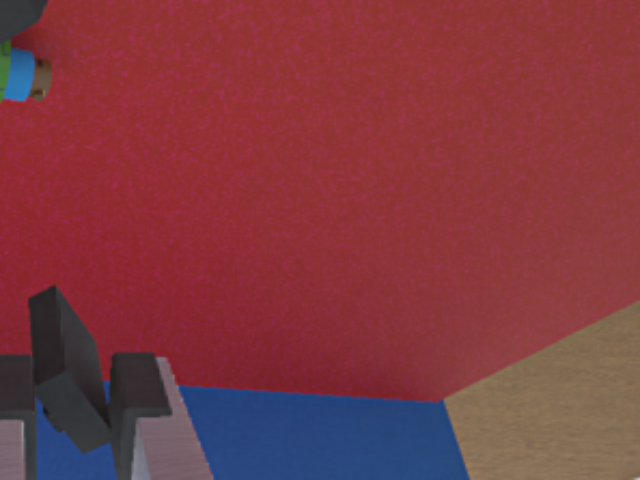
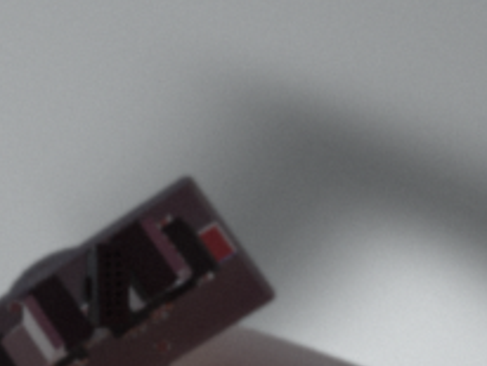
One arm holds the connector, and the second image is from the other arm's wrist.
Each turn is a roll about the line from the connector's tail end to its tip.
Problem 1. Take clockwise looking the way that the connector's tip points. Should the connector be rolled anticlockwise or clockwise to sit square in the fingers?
Clockwise

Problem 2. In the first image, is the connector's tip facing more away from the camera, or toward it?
Away

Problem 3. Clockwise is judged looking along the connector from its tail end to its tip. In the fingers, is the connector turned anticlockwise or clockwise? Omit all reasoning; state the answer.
Anticlockwise

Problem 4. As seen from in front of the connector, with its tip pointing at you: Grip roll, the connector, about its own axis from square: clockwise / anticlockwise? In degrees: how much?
31 deg clockwise

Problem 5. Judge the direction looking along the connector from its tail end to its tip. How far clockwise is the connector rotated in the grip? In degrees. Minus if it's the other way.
-31
